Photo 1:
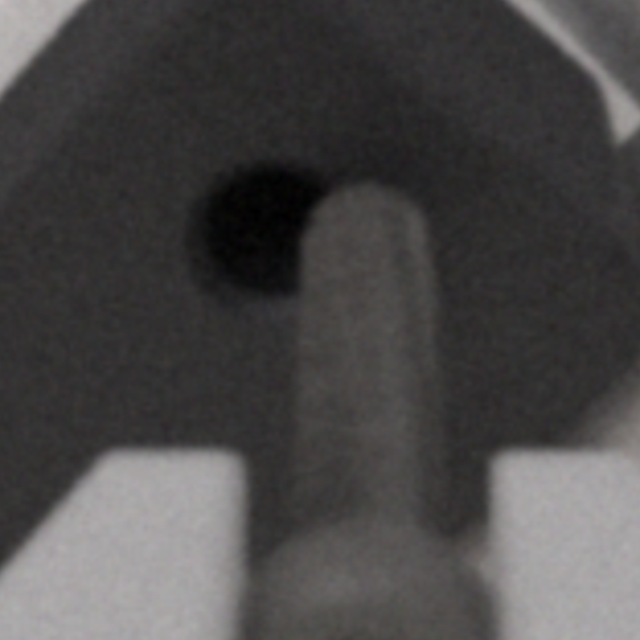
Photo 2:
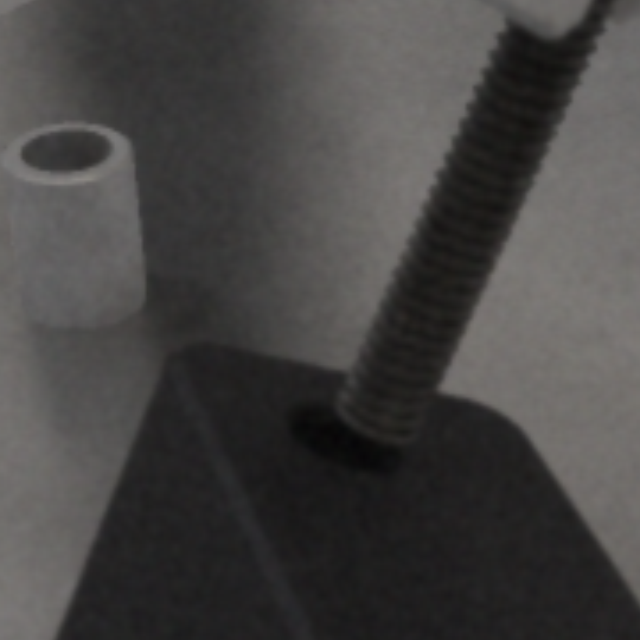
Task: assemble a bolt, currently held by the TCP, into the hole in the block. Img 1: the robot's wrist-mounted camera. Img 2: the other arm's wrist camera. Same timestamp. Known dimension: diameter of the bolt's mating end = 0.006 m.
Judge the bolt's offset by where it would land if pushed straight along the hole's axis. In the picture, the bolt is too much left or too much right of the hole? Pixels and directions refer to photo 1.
Too much right
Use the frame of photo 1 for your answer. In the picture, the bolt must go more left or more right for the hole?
More left
